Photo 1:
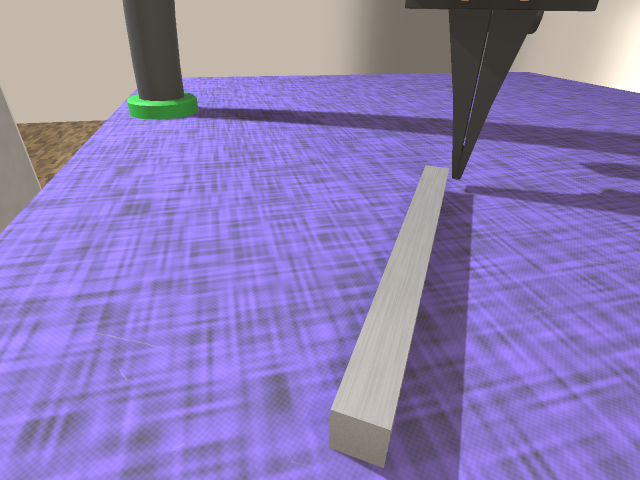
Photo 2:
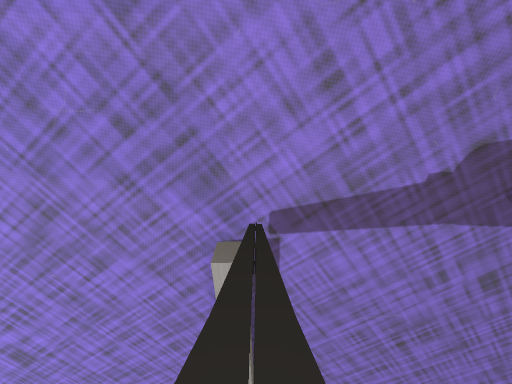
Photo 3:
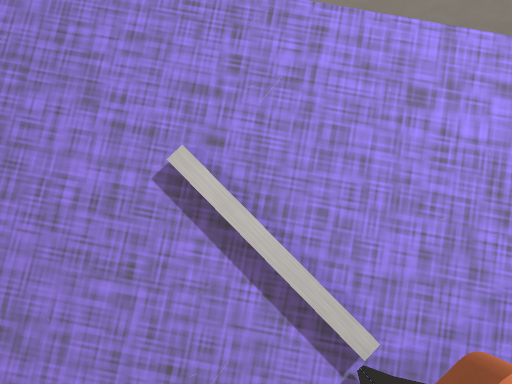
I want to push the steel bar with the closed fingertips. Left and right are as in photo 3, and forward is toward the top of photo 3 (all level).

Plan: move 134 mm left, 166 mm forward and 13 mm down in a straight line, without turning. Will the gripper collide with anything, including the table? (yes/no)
yes
